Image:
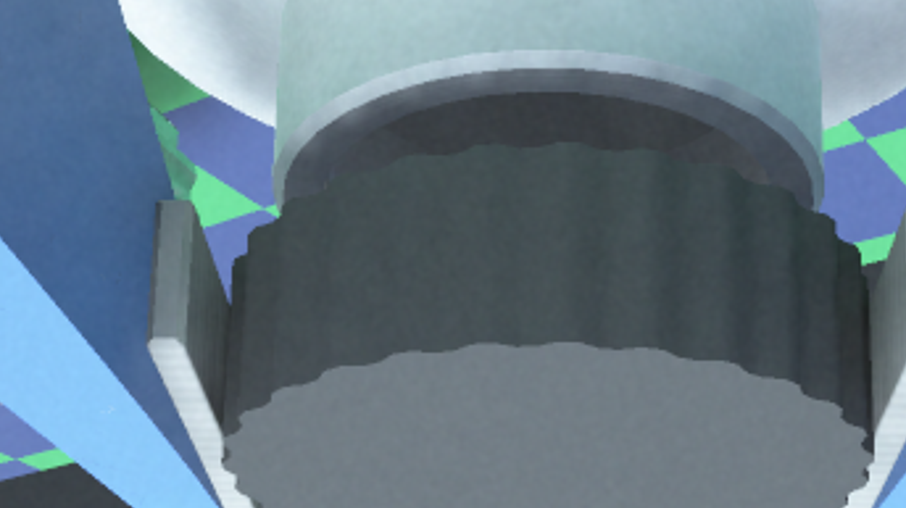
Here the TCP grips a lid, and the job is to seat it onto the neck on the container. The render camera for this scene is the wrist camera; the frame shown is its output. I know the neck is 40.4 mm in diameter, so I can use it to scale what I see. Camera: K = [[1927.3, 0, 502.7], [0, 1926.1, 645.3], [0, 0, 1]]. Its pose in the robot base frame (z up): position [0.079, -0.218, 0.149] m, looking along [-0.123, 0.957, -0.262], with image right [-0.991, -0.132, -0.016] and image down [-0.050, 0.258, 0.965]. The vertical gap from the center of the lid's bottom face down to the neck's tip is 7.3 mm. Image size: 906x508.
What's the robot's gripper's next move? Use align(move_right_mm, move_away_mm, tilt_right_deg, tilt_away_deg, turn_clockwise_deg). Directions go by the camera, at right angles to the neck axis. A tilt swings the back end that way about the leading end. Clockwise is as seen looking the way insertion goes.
align(-0.1, 0.0, 0, 0, 0)

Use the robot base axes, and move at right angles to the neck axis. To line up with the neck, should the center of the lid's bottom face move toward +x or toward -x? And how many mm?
0 mm

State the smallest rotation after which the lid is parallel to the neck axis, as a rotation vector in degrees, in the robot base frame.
[0, 0, 0]

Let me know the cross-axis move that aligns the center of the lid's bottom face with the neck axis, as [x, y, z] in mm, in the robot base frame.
[0.1, 0.0, 0.0]
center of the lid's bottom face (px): [548, 303]
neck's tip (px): [547, 212]
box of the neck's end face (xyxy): [284, 68, 811, 323]
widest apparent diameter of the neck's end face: 528 px
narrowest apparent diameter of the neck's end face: 255 px
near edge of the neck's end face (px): [548, 68]
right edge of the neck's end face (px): [810, 214]
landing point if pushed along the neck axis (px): [549, 213]
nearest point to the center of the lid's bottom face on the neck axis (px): [546, 303]
